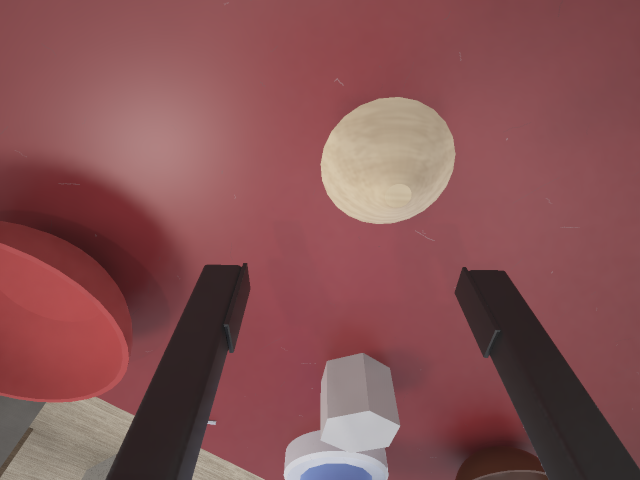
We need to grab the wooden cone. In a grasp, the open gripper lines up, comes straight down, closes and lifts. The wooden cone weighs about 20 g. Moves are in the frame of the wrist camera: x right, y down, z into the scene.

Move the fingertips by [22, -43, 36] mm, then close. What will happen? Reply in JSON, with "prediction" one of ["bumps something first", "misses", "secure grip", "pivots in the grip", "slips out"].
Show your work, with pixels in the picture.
Open fingertips: [324, 158] and [478, 161]
Their height above the table: 18 mm
Way in: clear.
The fingers overlap it by 10 mm from their tips.
They meet a corner or a slope.
That's too steep for friction to hold.
Answer: {"prediction": "slips out"}

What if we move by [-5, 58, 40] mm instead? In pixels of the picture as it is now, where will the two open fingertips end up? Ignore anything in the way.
[256, 407] and [406, 410]

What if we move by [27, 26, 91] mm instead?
[330, 306] and [440, 308]
